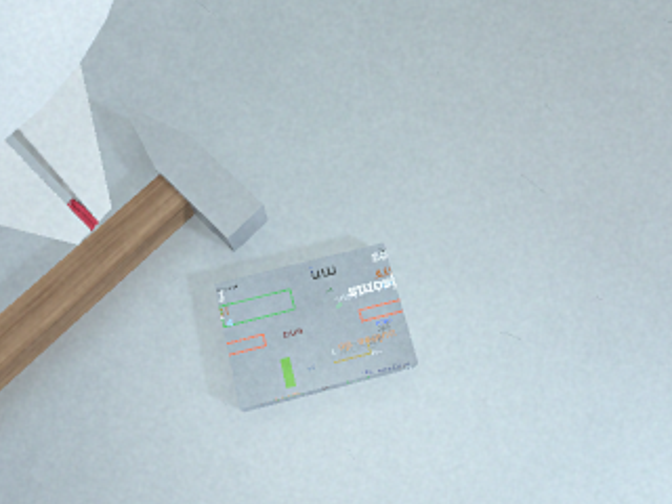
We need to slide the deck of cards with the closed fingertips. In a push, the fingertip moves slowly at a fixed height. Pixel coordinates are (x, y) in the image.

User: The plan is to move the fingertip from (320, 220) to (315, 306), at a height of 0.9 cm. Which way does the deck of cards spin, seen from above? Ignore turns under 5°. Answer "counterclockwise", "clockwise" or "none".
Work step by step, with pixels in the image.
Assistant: In the image, it goes mostly down.
The center of mass is at (314, 325).
The push's line passes through the center of mass.
Pushing down, through the center of mass, slides it with almost no turn.
Answer: none
